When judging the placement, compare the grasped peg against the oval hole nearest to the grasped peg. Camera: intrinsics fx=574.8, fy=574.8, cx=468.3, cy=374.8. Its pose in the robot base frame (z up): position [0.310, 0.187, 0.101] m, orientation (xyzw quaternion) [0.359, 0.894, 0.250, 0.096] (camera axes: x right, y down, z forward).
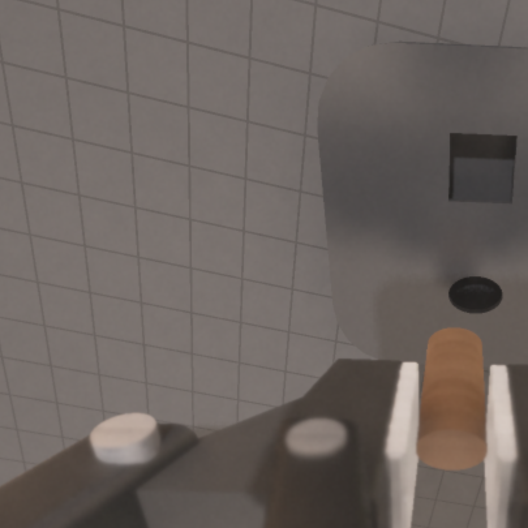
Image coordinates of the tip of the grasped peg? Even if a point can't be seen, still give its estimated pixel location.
[455, 344]
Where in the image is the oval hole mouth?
[475, 295]
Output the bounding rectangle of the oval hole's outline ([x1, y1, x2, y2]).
[448, 276, 502, 313]
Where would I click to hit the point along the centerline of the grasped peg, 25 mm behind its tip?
[451, 449]
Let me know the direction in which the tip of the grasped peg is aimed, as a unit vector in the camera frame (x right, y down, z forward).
[-0.01, -0.51, 0.86]
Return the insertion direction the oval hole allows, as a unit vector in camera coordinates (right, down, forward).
[-0.01, -0.52, 0.86]
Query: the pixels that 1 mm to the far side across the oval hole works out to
5.5
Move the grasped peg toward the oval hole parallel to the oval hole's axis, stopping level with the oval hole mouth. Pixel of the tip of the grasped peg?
[456, 305]
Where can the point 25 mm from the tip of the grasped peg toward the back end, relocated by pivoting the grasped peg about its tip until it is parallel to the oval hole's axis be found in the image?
[452, 450]
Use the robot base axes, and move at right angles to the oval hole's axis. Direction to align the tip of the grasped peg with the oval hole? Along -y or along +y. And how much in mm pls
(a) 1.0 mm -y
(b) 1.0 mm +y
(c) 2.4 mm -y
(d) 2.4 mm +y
b
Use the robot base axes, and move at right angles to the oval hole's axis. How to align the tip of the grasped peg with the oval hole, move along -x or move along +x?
-x
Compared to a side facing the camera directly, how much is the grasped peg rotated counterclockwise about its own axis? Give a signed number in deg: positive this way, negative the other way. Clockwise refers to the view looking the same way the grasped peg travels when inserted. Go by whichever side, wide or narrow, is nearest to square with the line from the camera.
0
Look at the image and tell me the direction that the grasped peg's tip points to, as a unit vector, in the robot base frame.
[0.00, 0.01, -1.00]
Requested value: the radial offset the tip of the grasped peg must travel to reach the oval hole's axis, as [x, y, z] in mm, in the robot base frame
[-3.6, 1.0, 0.0]
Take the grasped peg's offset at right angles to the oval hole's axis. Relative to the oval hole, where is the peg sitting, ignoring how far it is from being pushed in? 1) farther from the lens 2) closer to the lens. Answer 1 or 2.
1
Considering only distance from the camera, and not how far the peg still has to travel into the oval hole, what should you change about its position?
Move it closer to the camera
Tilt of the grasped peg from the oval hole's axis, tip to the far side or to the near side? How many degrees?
0°
